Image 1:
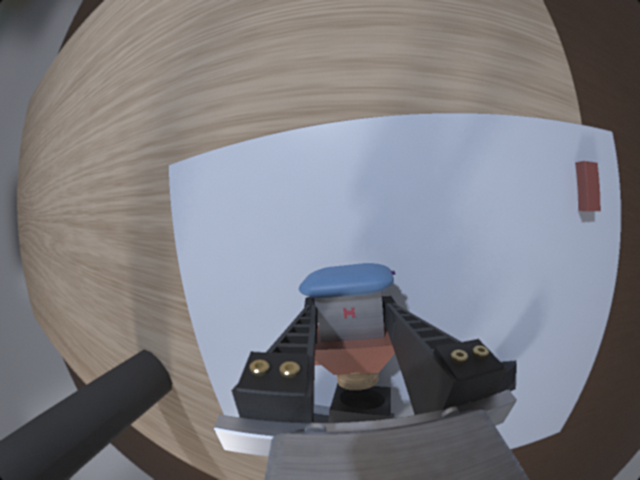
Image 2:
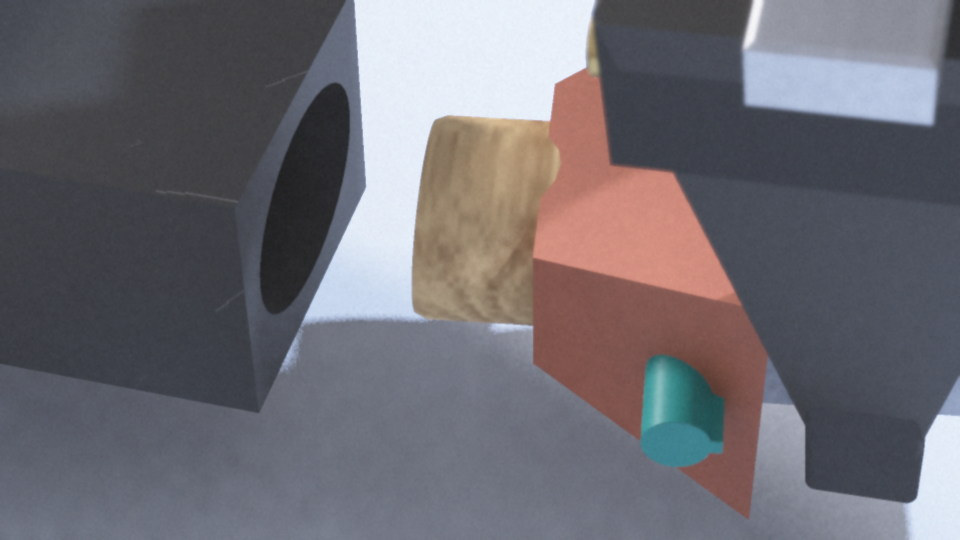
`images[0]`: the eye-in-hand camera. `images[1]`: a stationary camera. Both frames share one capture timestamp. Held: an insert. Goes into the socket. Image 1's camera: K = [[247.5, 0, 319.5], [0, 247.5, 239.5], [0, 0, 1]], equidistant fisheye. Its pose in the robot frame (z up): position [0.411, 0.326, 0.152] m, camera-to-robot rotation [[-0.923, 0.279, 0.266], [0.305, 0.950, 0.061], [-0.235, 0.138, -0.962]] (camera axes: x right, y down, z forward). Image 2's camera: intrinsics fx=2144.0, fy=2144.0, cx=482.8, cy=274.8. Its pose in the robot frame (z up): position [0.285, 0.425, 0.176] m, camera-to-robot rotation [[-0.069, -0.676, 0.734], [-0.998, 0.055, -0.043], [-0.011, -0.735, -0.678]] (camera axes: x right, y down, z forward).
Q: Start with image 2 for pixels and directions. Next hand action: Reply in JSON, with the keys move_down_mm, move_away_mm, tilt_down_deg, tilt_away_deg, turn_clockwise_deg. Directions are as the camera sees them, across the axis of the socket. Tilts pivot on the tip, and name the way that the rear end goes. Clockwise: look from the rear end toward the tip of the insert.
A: {"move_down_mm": 0.2, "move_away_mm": -5.0, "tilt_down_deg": 6, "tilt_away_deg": -7, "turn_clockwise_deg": 3}
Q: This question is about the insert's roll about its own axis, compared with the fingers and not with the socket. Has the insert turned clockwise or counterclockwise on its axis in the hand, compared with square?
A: Clockwise
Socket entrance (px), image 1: [362, 398]
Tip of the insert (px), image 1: [358, 381]
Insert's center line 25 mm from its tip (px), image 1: [354, 347]
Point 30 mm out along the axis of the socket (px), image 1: [367, 360]
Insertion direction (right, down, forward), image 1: [-0.01, 0.99, 0.14]
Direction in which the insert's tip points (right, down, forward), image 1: [0.14, 0.98, 0.11]
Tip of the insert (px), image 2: [426, 214]
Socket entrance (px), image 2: [307, 196]
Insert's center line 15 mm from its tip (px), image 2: [575, 223]
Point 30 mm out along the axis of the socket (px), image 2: [601, 246]
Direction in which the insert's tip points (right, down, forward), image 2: [-0.99, -0.06, 0.09]
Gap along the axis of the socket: 11.1 mm
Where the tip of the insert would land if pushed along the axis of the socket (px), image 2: [321, 196]
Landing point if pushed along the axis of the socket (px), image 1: [356, 394]
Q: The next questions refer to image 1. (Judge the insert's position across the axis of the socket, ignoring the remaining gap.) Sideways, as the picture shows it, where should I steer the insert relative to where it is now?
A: Further right
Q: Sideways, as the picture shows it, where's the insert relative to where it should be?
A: Too far left
